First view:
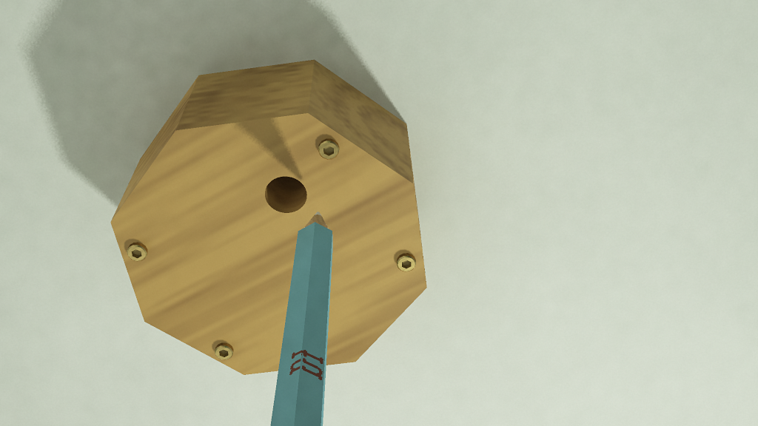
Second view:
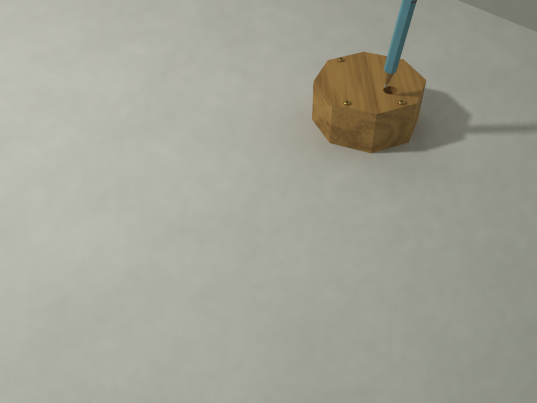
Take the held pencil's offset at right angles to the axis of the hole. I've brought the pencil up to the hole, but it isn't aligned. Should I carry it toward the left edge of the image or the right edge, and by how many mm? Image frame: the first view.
The left edge, 9 mm

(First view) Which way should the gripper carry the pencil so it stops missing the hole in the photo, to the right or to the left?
It should carry it to the left.

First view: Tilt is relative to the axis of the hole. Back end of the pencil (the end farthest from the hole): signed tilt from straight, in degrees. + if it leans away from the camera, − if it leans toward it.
-6°

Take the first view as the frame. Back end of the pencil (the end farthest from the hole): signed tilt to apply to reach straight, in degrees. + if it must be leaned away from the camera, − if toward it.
6°

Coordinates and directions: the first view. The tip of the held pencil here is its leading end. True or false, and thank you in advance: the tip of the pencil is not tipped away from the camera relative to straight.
False
